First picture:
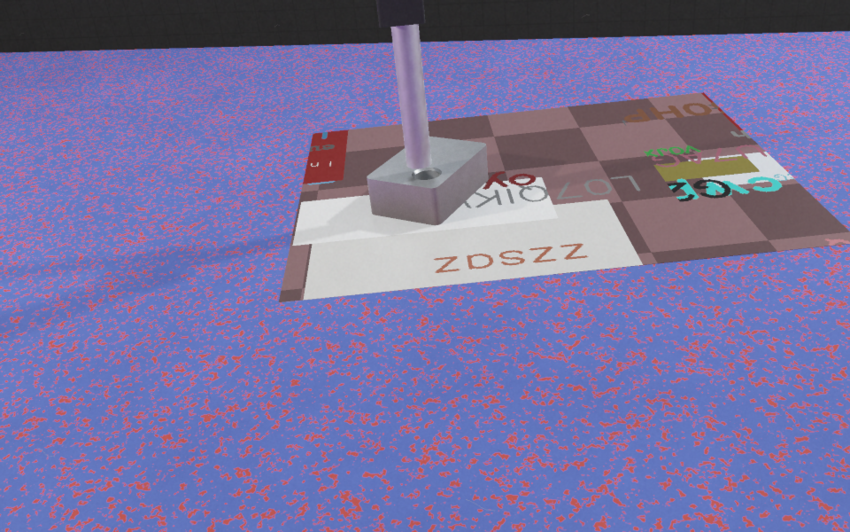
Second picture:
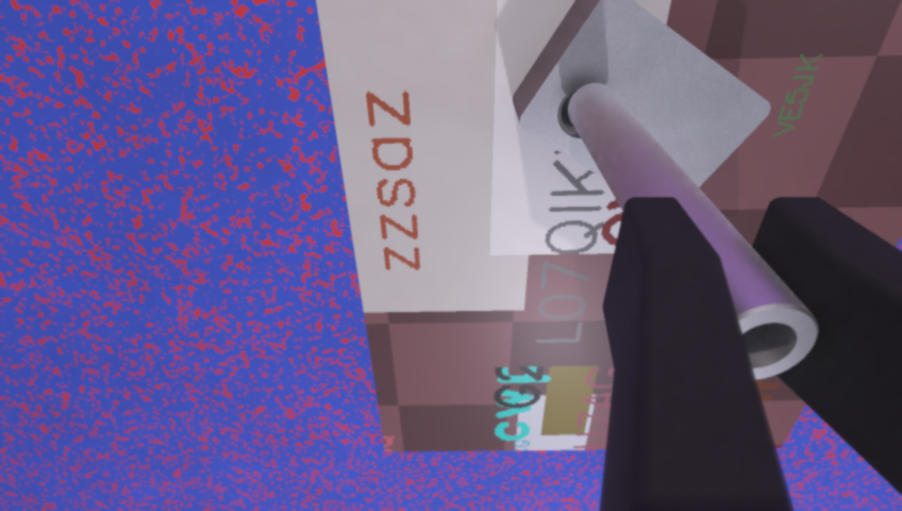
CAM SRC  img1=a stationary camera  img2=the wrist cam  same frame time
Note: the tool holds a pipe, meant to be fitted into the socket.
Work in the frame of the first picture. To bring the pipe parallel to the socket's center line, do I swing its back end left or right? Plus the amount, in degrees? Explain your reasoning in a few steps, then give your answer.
Tip at (419, 163)
50 mm back along its center line: (410, 76)
If it were straight, that would be at (410, 76)
The difference has a component of 0.0 px left
At about 1.88 px/mm, that's 0.0 / 1.88 = 0.0 mm
Its back end leans asin(0.0 / 50) = 0° that way
=> 0 degrees
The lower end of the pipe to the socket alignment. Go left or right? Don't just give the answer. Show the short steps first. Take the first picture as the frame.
Tip at (419, 163), socket at (426, 173)
Gap along the axis ≈ 6.2 mm
Pushed straight in, it lands at (420, 174)
Its miss has a component of 6.5 px left
Scale that way ≈ 1.77 px/mm
Offset = 6.5 / 1.77 = 3.7 mm
=> right
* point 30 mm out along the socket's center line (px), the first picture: (421, 123)
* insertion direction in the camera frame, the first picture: [0.09, 0.86, 0.50]
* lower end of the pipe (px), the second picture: (591, 107)
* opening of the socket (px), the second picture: (584, 112)
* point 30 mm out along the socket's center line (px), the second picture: (609, 149)
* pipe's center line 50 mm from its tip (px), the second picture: (644, 180)
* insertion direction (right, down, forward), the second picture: [0.00, -0.56, 0.83]
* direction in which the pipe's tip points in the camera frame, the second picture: [0.00, -0.56, 0.83]
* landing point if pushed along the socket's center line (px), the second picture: (587, 100)
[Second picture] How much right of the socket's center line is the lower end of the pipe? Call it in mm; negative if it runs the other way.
0.2
